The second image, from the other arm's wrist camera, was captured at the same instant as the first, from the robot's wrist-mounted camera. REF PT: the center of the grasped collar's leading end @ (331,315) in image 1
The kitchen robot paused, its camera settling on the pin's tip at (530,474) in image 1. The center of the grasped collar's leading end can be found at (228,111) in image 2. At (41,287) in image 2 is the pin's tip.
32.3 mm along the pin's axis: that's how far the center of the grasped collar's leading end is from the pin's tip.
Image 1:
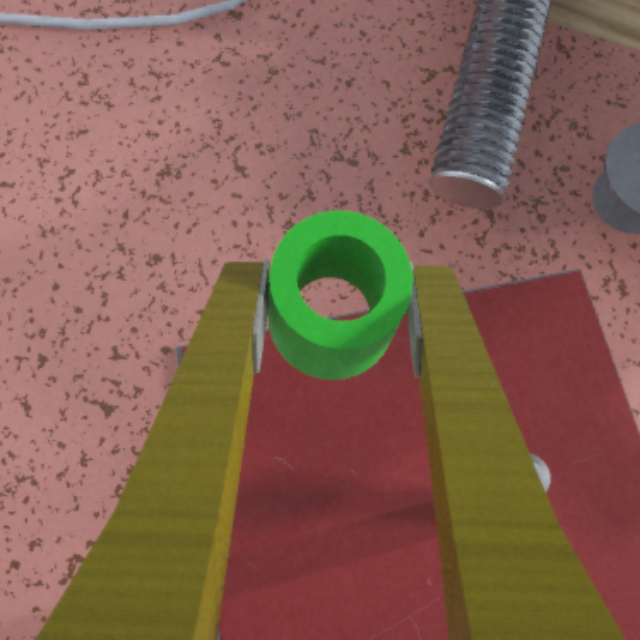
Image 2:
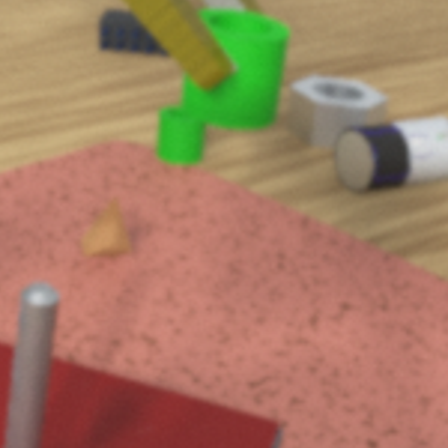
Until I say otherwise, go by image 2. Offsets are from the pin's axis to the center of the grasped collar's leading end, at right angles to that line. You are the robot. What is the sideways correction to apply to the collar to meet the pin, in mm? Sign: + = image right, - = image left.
-31.7 mm
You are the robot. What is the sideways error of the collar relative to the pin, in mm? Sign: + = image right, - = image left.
+31.7 mm
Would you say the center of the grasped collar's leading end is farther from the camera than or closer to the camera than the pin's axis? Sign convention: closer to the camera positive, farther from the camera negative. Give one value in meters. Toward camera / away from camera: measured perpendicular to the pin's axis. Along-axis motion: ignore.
-0.0257
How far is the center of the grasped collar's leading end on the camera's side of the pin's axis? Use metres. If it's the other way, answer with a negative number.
-0.0257
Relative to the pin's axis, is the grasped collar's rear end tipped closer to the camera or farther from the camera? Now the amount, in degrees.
2 degrees closer
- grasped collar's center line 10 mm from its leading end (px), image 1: (336,296)
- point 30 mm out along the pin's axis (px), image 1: (578,446)
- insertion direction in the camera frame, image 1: [-0.01, 0.48, 0.88]
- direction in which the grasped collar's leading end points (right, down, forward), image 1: [-0.05, 0.47, 0.88]
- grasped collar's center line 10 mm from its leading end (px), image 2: (234,65)
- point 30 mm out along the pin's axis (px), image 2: (56,144)
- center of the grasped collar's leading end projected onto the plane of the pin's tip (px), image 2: (203,252)
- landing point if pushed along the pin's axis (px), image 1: (324,366)
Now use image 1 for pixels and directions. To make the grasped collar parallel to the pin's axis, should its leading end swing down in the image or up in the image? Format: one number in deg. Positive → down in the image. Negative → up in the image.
0
